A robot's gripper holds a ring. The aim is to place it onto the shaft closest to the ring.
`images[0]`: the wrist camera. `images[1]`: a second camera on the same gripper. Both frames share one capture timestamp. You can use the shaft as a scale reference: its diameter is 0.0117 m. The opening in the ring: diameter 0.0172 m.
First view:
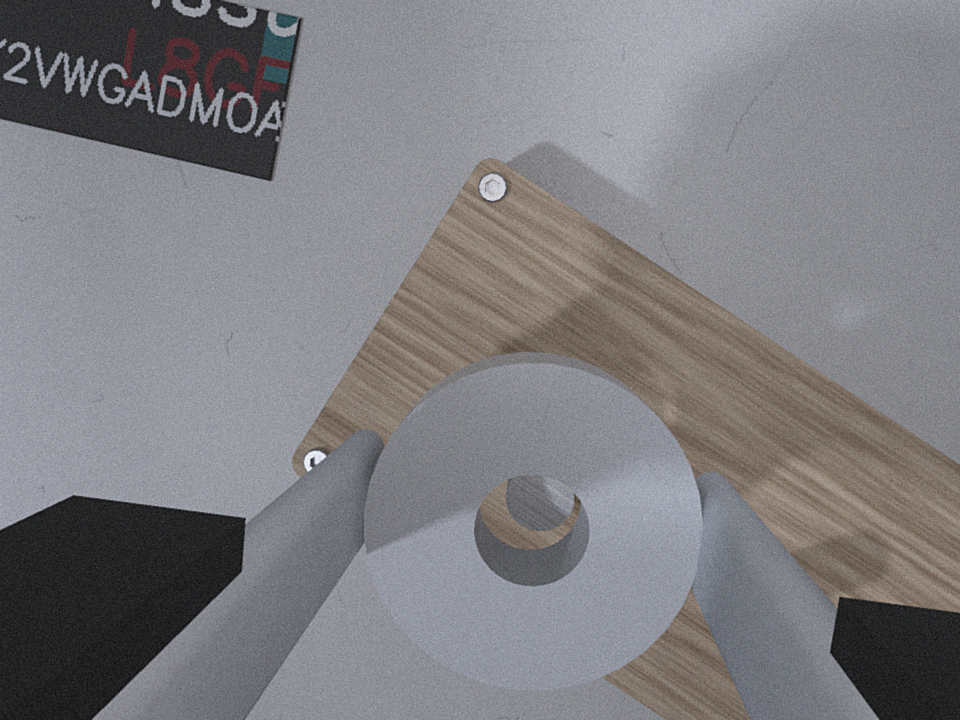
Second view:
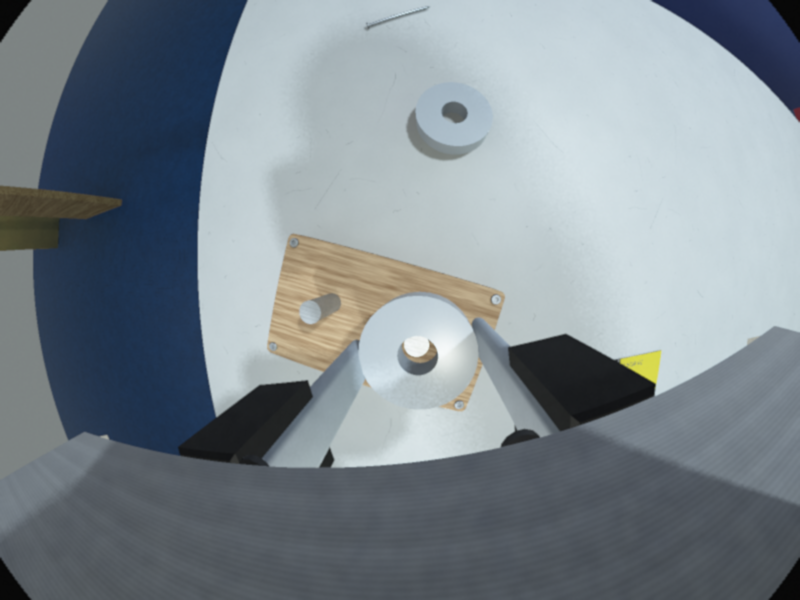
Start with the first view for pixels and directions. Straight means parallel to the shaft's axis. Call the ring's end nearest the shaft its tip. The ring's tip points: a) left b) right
a
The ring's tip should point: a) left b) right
b
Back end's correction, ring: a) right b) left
b
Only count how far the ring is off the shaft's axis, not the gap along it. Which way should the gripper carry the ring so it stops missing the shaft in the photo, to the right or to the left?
It should carry it to the right.
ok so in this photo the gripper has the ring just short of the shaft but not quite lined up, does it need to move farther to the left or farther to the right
farther to the right
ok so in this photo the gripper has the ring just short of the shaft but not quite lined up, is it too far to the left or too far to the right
too far to the left
